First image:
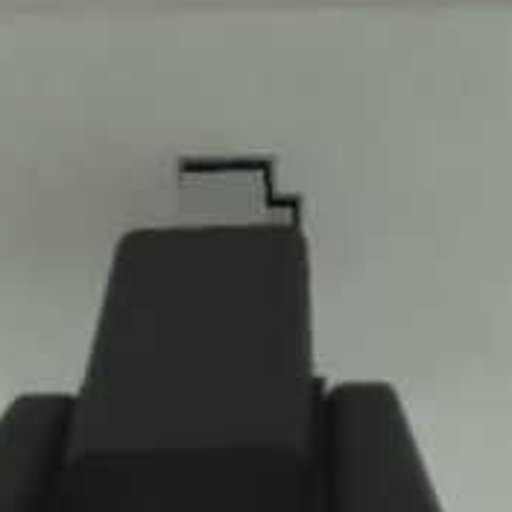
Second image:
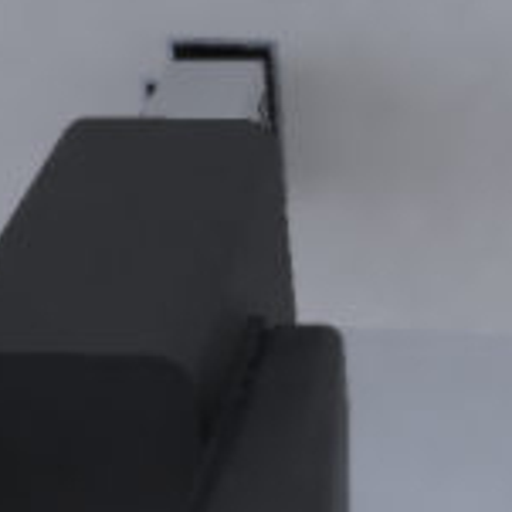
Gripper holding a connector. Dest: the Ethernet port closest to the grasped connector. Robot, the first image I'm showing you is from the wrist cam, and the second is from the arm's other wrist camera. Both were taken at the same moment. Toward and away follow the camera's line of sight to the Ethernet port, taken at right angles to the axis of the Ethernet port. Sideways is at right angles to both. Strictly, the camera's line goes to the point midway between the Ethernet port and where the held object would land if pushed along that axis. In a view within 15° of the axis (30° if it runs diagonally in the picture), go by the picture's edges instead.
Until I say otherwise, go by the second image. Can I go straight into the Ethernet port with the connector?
Yes. It's lined up and straight, so guide it straight in.
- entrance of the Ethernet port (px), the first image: x=230, y=230
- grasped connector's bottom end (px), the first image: x=228, y=236
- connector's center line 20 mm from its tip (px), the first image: x=216, y=358
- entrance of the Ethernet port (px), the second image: x=228, y=121
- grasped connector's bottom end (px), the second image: x=225, y=133
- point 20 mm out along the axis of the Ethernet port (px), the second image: x=166, y=253
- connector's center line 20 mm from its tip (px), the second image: x=169, y=266
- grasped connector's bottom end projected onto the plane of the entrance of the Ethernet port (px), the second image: x=230, y=124
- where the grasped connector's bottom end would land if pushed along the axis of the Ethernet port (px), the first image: x=228, y=228

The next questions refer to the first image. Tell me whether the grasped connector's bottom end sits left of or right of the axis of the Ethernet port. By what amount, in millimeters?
0.1 mm left

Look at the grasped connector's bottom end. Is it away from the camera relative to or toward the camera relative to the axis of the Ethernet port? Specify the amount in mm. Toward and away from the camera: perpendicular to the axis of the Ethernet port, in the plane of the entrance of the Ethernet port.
0.2 mm toward
